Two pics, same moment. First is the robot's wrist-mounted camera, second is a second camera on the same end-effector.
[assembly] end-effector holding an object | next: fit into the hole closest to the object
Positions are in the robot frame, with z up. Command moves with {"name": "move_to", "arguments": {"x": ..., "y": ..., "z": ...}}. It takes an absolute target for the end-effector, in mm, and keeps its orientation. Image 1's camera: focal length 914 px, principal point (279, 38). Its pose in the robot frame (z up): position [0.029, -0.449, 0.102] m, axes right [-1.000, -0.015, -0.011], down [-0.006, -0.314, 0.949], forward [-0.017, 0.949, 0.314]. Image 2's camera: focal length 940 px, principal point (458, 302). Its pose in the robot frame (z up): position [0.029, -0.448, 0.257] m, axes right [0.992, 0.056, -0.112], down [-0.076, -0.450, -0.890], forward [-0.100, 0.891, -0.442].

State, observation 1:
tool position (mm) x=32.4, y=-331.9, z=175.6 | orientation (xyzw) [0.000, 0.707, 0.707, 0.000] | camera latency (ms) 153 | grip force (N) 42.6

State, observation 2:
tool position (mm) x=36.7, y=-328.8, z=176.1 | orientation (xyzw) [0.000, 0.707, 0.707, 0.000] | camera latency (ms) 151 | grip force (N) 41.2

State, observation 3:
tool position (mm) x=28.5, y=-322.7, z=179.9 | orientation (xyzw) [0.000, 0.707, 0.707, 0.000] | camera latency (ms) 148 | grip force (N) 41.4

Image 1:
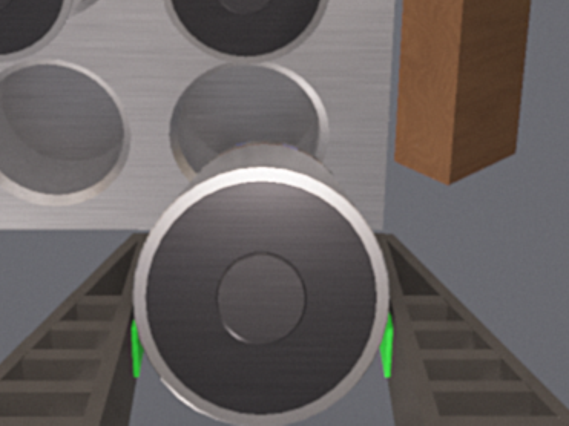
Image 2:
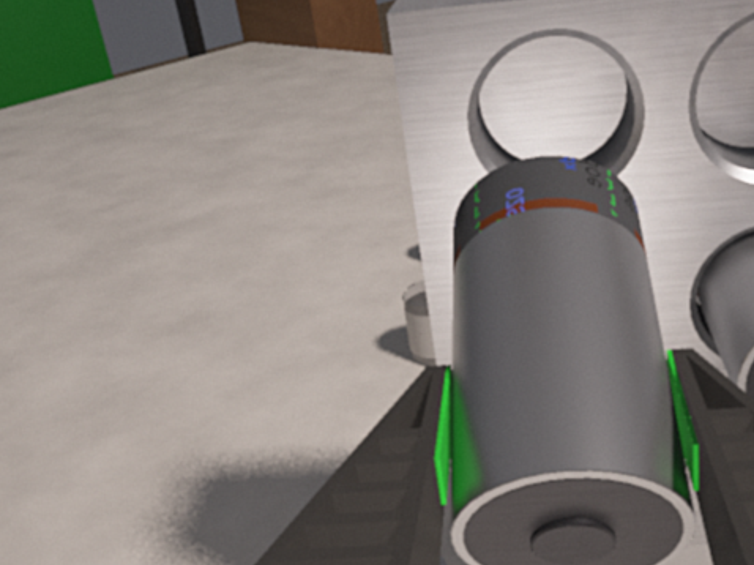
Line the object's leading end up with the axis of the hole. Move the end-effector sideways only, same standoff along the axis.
{"name": "move_to", "arguments": {"x": 32.5, "y": -322.7, "z": 184.3}}
